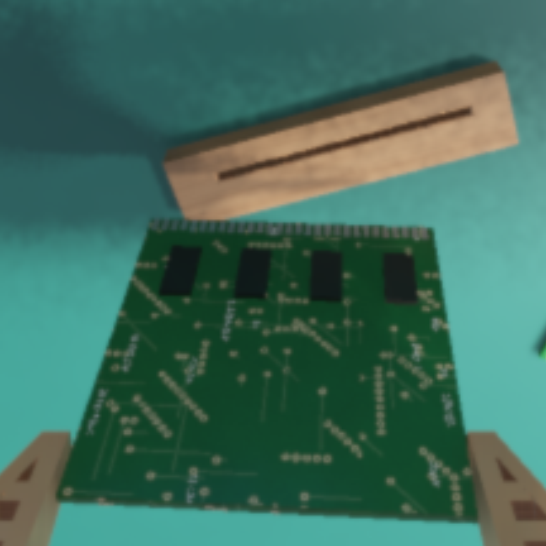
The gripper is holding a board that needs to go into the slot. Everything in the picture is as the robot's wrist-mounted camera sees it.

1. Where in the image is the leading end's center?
[291, 224]
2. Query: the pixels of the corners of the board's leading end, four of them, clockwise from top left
[156, 217], [428, 226], [428, 232], [156, 223]
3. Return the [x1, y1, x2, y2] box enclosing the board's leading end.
[156, 217, 428, 232]
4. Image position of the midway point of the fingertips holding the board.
[268, 443]
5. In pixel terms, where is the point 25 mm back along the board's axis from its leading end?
[283, 310]
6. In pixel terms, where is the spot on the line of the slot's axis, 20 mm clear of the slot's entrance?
[346, 188]
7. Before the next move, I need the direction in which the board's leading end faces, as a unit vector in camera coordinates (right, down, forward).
[0.06, -0.49, 0.87]
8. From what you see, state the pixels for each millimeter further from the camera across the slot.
4.0
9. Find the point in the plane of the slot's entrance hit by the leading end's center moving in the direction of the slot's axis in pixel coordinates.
[291, 183]
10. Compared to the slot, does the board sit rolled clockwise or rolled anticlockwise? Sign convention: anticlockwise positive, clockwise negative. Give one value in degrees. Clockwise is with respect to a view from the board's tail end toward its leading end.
-17
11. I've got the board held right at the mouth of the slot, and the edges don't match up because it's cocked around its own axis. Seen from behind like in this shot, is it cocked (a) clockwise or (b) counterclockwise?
a
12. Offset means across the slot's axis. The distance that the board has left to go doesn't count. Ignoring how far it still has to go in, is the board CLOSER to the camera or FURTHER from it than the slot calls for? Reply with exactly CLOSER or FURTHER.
FURTHER
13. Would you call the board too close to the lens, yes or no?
No
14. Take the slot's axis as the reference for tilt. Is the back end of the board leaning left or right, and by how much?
Left, 3°
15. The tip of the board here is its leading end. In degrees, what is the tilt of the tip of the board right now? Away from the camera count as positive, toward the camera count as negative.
-6°
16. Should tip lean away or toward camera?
away
